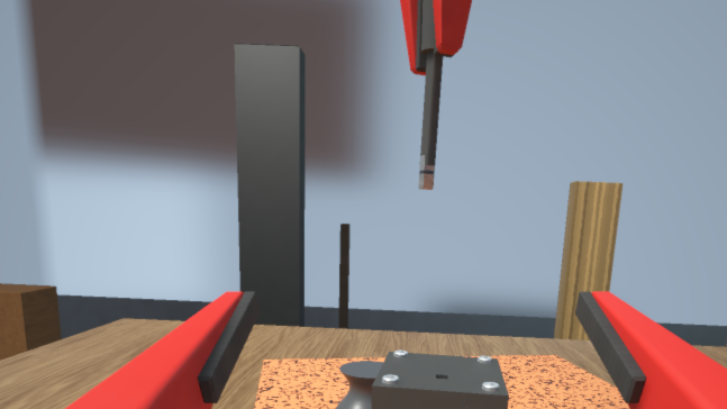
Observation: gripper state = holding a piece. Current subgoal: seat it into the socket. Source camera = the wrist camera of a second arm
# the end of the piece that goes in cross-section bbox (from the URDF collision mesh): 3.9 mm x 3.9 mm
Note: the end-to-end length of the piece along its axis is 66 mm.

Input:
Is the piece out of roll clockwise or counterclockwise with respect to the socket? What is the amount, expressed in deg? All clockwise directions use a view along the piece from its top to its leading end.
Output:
Unclear from this view: probably between 5° clockwise and 39° counterclockwise. A closer look or another angle would help.
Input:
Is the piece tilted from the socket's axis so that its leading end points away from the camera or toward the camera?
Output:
away
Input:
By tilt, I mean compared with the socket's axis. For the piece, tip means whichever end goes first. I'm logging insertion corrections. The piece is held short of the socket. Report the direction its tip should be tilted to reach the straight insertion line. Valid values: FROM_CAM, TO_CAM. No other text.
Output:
TO_CAM
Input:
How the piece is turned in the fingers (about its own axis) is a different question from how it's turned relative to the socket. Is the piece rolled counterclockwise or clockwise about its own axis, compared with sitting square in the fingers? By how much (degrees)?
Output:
Hard to tell from this view: somewhere between 16° clockwise and 28° counterclockwise. A closer look or another angle would help.
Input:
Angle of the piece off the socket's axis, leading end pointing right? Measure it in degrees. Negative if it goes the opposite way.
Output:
-1
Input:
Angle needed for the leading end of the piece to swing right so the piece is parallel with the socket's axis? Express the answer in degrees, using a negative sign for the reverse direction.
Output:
1
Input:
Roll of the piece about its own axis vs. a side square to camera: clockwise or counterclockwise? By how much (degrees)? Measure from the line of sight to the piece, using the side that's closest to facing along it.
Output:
Unclear from this view: somewhere between 11° counterclockwise and 54° counterclockwise. A closer look or another angle would help.
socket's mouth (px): (442, 376)
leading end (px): (425, 189)
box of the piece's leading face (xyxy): [418, 189, 432, 189]
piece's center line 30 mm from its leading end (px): (432, 89)
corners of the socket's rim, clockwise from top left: (436, 374), (448, 375), (448, 379), (435, 378)
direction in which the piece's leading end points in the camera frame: [-0.06, 0.96, 0.27]
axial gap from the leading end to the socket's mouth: 63.6 mm
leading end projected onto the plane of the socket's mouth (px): (416, 377)
